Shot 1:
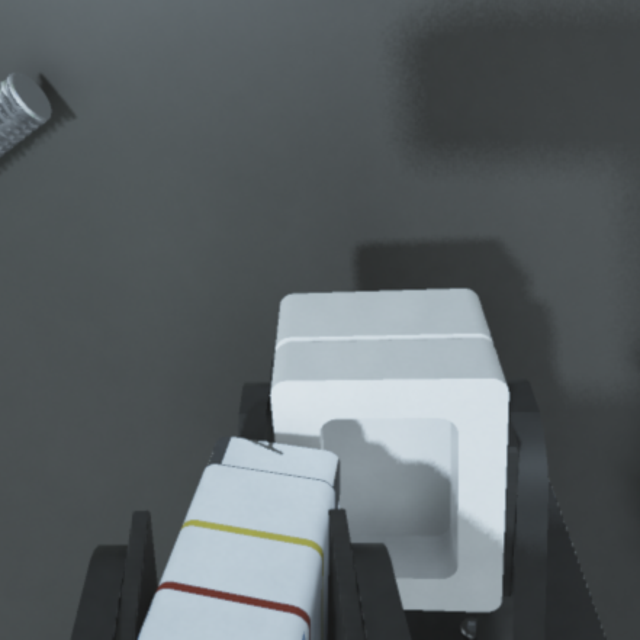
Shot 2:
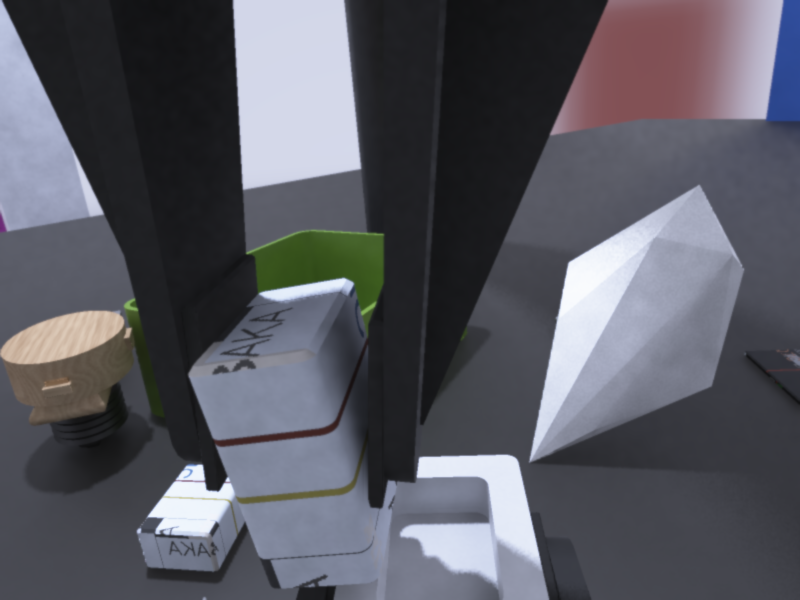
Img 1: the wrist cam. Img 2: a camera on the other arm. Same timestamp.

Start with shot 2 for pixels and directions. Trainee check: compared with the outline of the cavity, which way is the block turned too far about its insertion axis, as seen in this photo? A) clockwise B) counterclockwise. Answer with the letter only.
A

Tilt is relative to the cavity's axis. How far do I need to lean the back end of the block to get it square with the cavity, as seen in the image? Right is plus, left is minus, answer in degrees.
8°

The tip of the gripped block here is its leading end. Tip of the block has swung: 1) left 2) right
2

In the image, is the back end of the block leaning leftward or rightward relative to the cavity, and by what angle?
Leftward, 8°

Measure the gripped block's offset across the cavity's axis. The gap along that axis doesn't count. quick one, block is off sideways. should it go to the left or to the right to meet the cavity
to the right

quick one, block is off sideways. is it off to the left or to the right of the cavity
to the left

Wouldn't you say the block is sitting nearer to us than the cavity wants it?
No

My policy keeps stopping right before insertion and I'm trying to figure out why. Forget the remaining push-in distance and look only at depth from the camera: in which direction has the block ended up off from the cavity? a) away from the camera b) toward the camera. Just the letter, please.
a
